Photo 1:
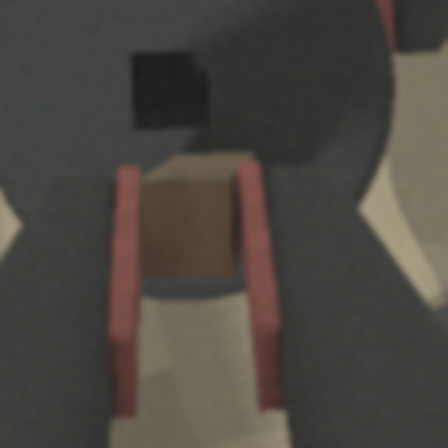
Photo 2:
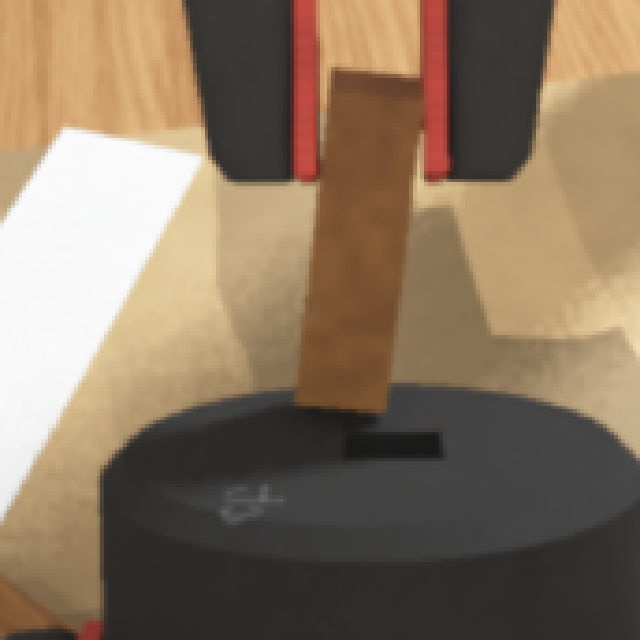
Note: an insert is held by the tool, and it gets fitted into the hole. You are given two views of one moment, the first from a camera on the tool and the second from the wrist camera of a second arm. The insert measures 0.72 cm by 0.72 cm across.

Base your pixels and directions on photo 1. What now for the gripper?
Tilt the insert's tail end 7° right and 11° down in the image, pivoting on its leading end. Move the insert 4.4 mm left and 9.3 mm up in the image. Then guide it straight in.
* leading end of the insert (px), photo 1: [216, 193]
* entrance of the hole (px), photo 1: [170, 90]
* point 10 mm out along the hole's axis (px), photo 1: [170, 115]
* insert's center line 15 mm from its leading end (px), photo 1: [199, 212]
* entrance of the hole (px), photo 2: [392, 444]
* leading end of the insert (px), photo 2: [341, 388]
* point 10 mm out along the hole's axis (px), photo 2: [391, 314]
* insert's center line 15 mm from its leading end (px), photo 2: [361, 215]
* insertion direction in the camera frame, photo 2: [0.00, 0.99, 0.13]
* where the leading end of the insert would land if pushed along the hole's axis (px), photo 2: [341, 412]
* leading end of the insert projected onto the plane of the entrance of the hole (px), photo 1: [216, 187]
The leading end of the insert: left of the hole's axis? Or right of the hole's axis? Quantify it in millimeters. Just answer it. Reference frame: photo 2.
4.0 mm left
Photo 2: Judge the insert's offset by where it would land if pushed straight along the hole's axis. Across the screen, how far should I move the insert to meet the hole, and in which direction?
4.0 mm to the right
